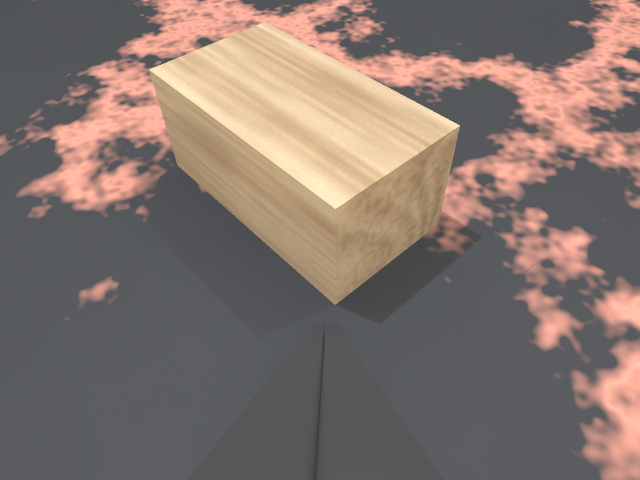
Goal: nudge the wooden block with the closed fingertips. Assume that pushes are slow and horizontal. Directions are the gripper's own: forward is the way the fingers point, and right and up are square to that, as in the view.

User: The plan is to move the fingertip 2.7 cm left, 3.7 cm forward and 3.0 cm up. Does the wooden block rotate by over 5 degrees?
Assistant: No.

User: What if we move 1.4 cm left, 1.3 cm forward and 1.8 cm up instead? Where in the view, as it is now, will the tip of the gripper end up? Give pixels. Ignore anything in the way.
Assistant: [279, 259]
